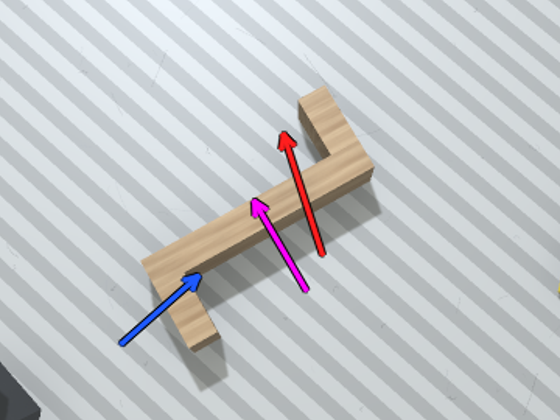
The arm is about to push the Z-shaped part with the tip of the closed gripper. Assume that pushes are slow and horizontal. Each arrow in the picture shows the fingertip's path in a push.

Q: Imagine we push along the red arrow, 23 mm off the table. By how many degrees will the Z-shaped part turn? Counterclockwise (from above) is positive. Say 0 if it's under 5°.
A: 29

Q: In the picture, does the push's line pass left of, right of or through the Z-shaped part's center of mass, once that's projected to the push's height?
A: Right of it

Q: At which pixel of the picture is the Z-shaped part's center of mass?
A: [259, 219]

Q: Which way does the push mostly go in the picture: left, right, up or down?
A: up

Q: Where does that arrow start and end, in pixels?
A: From [322, 254] to [283, 134]
